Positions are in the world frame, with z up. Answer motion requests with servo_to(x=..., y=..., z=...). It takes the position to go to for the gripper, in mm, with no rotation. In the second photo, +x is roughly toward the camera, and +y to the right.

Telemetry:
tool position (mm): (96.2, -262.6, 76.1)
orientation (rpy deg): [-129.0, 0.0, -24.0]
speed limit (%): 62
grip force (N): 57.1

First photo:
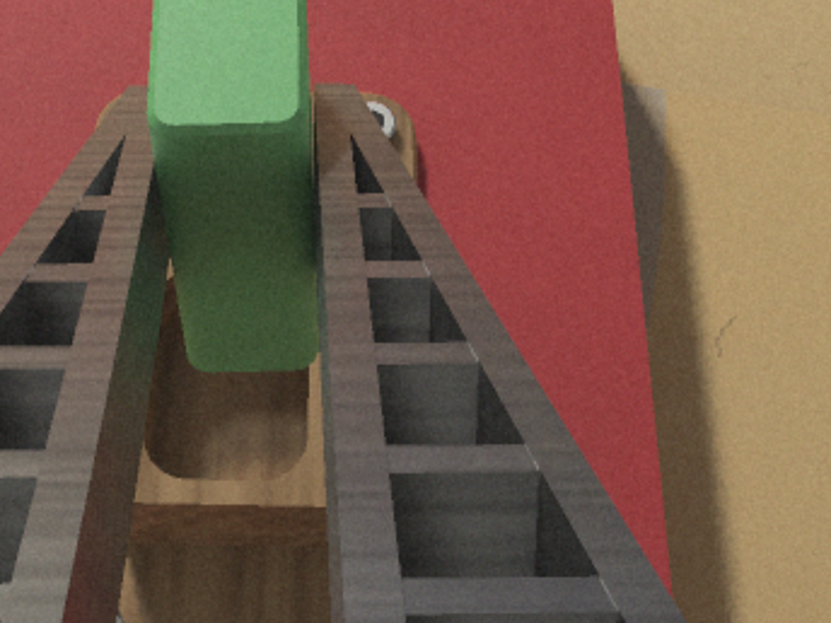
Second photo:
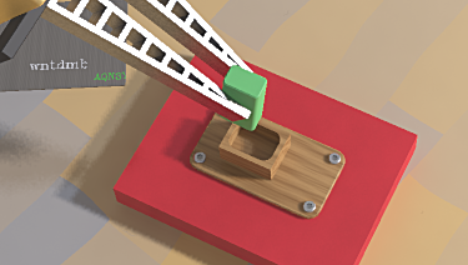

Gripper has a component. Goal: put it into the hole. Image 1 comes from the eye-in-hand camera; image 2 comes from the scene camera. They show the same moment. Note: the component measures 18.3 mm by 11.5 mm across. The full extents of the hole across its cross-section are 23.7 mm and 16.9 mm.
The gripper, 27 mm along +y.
servo_to(x=96.2, y=-235.6, z=76.1)
